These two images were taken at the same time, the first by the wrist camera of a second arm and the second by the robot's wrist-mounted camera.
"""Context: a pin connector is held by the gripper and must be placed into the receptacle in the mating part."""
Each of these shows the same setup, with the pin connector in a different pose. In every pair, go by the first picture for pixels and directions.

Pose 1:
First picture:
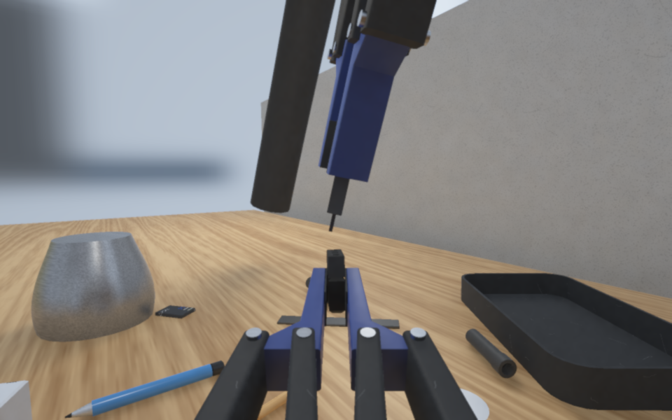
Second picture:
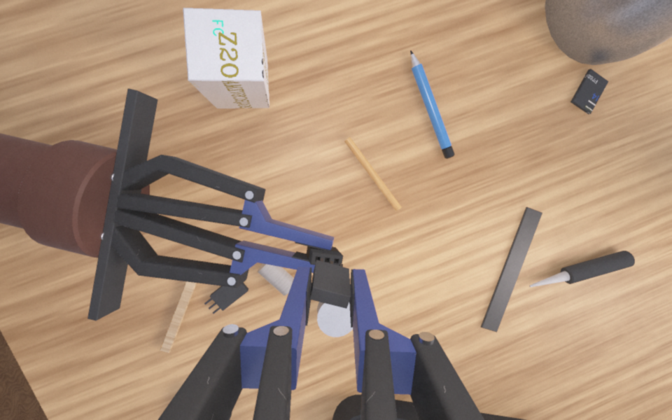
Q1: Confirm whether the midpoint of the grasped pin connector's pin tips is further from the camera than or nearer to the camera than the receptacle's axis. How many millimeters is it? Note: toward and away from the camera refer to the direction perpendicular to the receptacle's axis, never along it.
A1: Further, 0.2 mm
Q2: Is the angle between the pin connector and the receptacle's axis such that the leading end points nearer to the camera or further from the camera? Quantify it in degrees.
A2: Further, 9°
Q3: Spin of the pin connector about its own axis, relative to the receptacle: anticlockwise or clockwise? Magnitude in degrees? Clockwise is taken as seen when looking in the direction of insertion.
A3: Clockwise, 6°
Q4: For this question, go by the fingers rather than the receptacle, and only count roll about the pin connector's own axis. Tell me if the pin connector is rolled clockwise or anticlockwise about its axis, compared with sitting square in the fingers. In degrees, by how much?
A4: Clockwise, 14°
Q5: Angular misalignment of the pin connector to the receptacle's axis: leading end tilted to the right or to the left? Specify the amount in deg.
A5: Left, 13°
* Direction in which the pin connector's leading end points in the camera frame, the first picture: [-0.21, 0.96, 0.19]
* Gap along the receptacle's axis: 10.3 mm

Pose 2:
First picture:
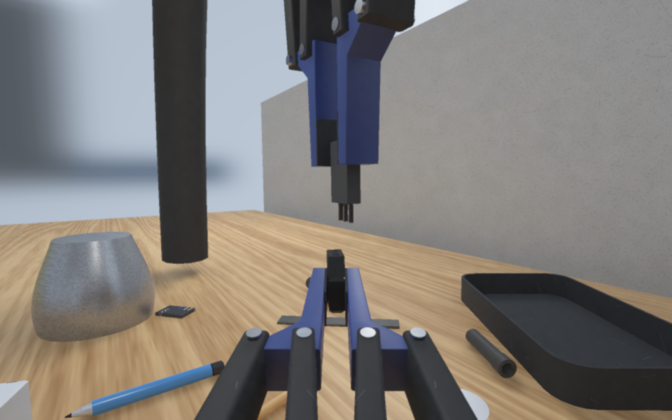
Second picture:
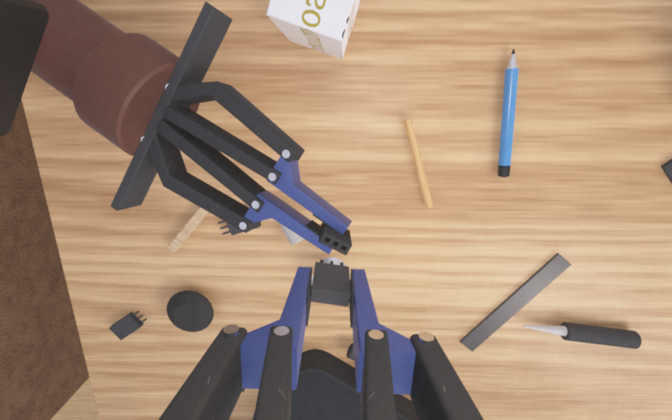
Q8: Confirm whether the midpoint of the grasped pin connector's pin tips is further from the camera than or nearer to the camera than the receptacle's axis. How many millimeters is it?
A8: Further, 0.5 mm
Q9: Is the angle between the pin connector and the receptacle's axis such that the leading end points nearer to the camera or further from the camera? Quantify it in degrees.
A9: Further, 2°
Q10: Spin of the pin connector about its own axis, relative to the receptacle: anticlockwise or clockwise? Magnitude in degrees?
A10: Anticlockwise, 20°
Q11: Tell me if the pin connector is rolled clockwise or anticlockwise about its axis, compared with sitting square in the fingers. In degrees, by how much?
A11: Clockwise, 7°
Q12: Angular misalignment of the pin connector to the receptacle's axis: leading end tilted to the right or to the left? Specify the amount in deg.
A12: 0°
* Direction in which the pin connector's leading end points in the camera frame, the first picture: [0.02, 1.00, 0.08]
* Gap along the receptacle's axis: 13.1 mm

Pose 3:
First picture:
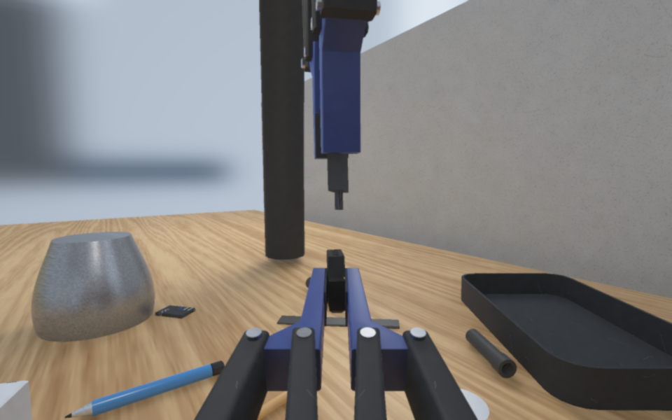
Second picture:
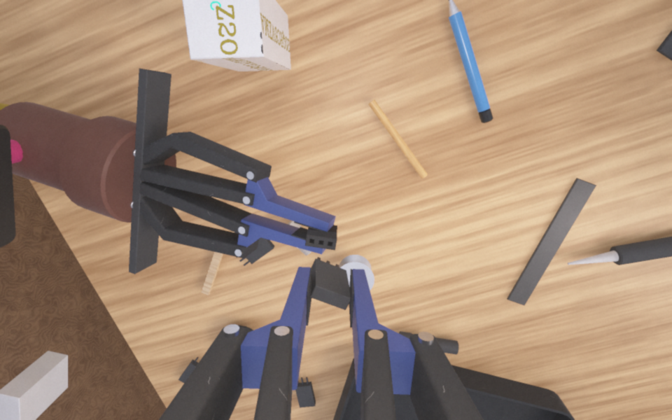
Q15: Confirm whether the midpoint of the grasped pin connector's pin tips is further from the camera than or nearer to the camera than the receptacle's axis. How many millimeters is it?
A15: Further, 4.8 mm
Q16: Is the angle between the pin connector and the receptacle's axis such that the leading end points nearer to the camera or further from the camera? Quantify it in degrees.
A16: Nearer, 4°
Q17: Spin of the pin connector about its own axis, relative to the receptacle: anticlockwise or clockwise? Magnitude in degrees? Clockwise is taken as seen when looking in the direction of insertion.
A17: Clockwise, 15°
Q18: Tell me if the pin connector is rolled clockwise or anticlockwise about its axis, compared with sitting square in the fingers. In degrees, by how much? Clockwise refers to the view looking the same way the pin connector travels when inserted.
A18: Clockwise, 22°
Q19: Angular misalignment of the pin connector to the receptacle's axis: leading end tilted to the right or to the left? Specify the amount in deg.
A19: 0°
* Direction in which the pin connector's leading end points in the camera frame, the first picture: [0.03, 1.00, -0.02]
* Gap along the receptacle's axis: 17.8 mm

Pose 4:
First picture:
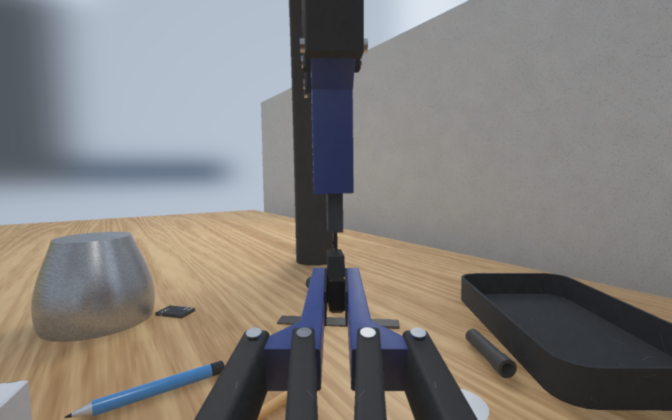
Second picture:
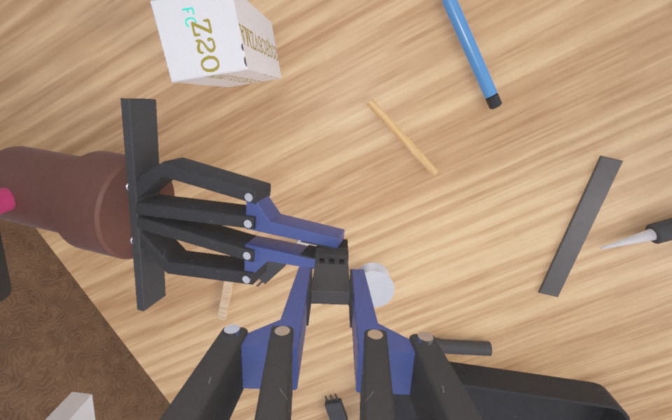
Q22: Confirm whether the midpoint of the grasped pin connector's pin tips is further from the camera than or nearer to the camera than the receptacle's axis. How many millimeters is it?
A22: 0.0 mm
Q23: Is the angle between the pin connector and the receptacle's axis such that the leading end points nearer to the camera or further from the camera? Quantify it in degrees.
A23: 0°
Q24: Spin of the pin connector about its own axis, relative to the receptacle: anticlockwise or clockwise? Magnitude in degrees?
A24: 0°
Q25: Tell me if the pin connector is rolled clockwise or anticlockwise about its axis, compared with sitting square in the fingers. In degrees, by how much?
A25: 0°
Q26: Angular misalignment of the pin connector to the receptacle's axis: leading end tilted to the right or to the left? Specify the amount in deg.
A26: 0°
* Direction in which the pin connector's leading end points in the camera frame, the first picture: [0.02, 1.00, 0.05]
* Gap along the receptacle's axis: 1.4 mm
